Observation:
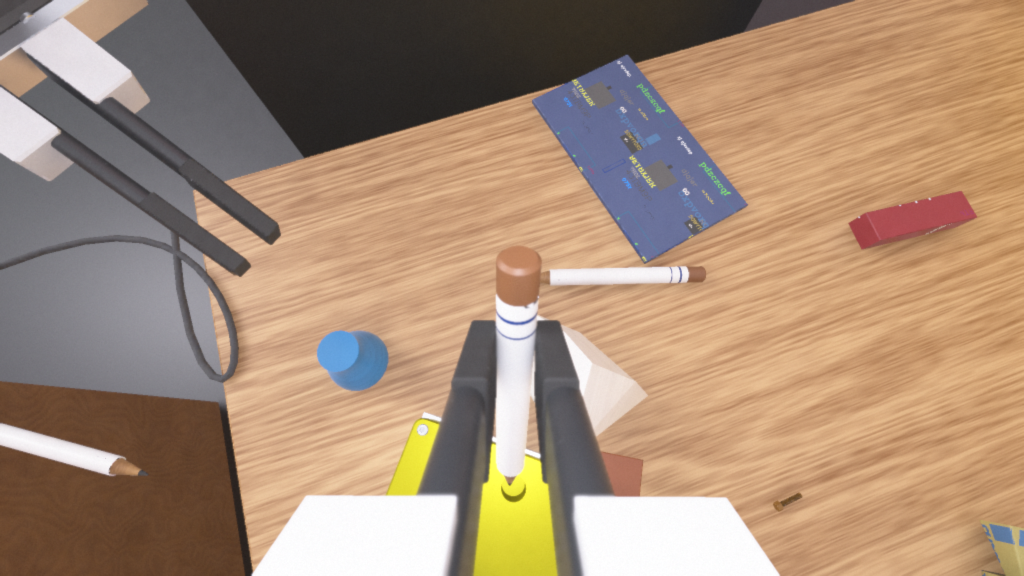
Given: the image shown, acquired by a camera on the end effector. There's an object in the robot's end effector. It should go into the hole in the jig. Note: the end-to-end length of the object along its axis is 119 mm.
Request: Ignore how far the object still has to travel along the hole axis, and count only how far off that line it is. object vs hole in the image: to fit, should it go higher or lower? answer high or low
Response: low

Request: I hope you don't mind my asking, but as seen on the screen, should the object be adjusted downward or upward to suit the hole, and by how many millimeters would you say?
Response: Downward, 4.1 mm

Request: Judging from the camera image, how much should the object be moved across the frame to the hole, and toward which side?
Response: 1.9 mm toward the right

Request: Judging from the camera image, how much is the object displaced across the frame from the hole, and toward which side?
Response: 1.9 mm toward the left

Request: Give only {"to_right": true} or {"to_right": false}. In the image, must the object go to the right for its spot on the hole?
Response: {"to_right": true}

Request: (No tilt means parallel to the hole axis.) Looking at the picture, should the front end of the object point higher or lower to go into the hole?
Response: higher

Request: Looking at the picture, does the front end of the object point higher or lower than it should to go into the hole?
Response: lower

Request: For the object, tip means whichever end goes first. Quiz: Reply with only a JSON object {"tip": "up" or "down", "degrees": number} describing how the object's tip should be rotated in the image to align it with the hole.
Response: {"tip": "up", "degrees": 30}
